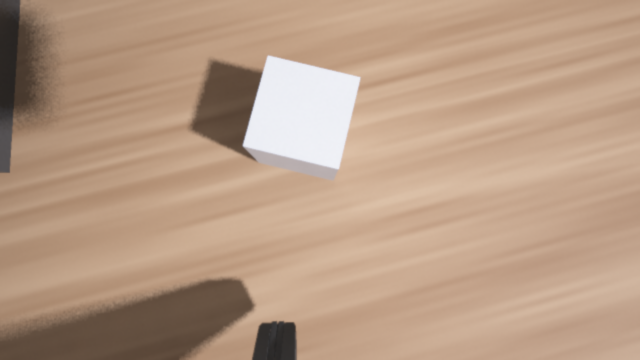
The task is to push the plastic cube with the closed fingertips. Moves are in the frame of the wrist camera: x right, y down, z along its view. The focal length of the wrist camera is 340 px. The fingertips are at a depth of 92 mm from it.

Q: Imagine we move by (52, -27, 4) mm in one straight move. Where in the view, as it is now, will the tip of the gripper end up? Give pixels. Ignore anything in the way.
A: (465, 228)

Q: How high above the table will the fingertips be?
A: 18 mm

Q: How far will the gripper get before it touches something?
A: All the way

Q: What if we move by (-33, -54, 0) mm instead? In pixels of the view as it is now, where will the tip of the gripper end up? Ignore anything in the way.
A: (156, 132)

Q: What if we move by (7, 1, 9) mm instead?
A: (306, 320)

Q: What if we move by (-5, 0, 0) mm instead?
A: (259, 330)
